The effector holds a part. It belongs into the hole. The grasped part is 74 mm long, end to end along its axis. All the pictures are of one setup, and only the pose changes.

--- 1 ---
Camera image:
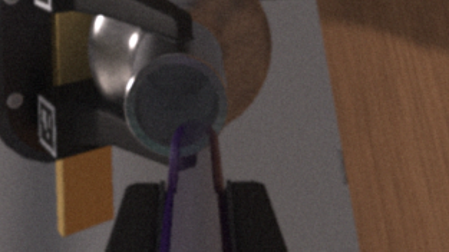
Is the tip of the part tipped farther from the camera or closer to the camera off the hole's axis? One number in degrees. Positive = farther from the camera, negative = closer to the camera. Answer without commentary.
7
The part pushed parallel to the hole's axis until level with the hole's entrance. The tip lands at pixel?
[194, 113]

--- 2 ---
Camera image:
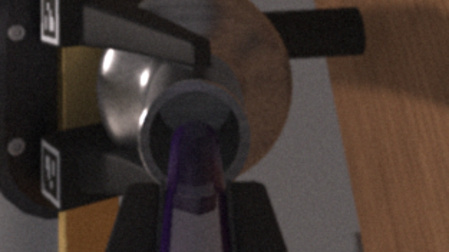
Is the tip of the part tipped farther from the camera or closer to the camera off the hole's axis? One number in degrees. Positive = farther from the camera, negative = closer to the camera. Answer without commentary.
0
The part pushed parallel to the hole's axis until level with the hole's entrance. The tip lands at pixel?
[195, 138]

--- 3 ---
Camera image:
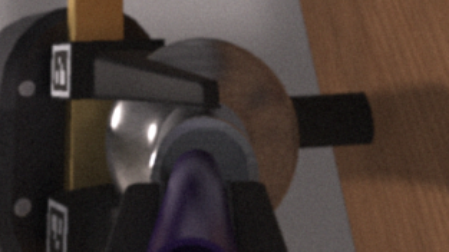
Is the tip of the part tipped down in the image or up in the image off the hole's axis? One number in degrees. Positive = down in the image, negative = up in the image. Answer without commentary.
5
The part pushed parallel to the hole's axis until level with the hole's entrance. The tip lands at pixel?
[196, 164]

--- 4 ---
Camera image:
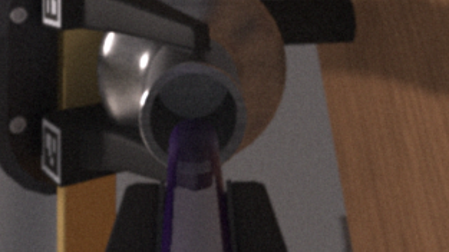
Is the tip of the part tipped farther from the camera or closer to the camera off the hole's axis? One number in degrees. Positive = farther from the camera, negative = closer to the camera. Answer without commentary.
0
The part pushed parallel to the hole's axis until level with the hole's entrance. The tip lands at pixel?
[193, 126]

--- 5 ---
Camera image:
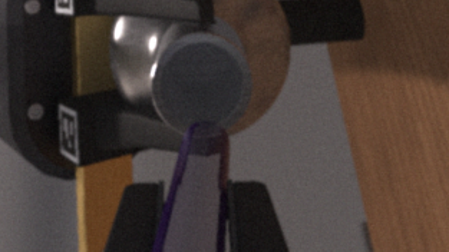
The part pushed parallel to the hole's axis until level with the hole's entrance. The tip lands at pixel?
[204, 118]

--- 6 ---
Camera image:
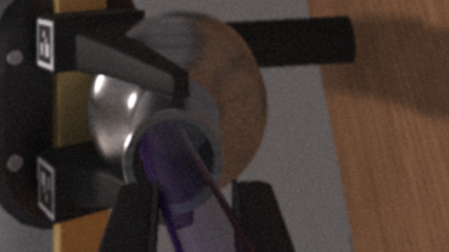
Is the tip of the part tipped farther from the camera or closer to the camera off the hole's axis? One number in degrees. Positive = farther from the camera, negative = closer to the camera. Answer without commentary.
2
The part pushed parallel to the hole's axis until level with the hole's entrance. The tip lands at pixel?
[168, 114]

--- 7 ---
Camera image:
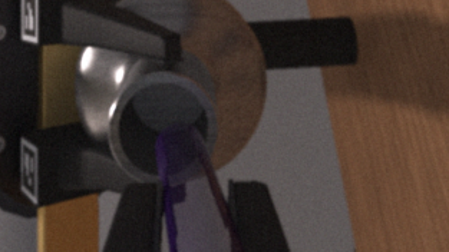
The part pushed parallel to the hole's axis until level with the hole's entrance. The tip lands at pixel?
[180, 135]

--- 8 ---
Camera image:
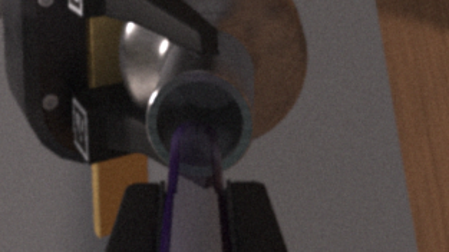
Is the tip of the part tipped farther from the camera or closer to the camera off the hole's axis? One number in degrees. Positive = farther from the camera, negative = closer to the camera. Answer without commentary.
9
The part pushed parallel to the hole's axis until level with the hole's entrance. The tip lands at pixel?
[199, 121]
